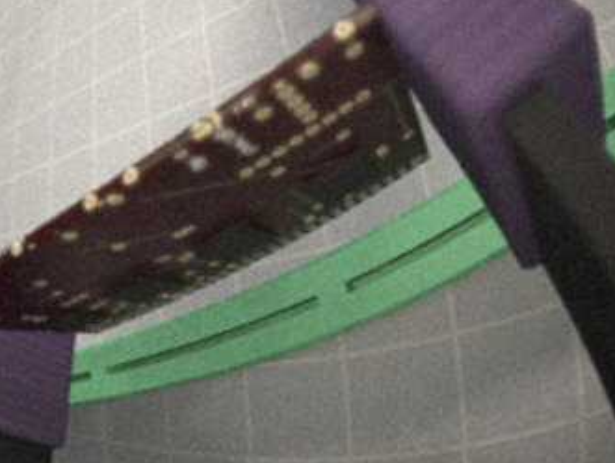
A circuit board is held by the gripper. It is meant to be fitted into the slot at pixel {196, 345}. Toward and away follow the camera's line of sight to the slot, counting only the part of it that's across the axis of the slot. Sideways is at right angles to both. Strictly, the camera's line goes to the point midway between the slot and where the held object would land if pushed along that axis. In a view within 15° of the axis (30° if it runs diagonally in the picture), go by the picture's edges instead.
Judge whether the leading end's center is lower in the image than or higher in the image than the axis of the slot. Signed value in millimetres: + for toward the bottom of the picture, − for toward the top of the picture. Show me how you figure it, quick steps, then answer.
Leading end at [243, 263], slot at [196, 345]
Gap along the axis ≈ 28.4 mm
Pushed straight in, it lands at [313, 267]
Its miss has a component of 66.0 px toward the top of the picture
Scale that way ≈ 4.62 px/mm
Offset = 66.0 / 4.62 = 14.3 mm
Answer: -14.3

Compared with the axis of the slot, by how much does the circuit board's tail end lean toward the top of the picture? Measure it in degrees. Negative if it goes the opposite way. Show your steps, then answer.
Leading end at [243, 263]
30 mm back along its center line: [100, 235]
If it were straight, that would be at [86, 244]
The difference has a component of 7.4 px toward the top of the picture
At about 10.26 px/mm, that's 7.4 / 10.26 = 0.7 mm
Its tail end leans asin(0.7 / 30) = 1° that way, so its leading end points toward the bottom of the picture
Answer: 1

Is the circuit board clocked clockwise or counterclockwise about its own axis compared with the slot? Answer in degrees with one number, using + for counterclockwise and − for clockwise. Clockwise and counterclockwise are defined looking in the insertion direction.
3

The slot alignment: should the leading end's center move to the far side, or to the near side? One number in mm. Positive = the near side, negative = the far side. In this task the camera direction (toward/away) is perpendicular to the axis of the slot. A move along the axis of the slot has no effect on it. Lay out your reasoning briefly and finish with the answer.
Leading end at [243, 263], slot at [196, 345]
Gap along the axis ≈ 28.4 mm
Pushed straight in, it lands at [313, 267]
Its miss has a component of 123.0 px to the near side
Scale that way ≈ 4.19 px/mm
Offset = 123.0 / 4.19 = 29.4 mm
Answer: -29.4

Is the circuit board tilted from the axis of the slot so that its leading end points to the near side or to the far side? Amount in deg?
4° to the far side

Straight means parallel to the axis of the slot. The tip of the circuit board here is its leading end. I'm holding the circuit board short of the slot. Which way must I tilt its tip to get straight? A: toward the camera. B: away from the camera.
A

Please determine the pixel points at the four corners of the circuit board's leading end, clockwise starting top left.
[101, 323], [418, 152], [424, 162], [103, 332]

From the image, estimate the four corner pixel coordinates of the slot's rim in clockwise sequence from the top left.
[105, 367], [314, 295], [318, 306], [107, 375]

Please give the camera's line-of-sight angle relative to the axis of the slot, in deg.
36
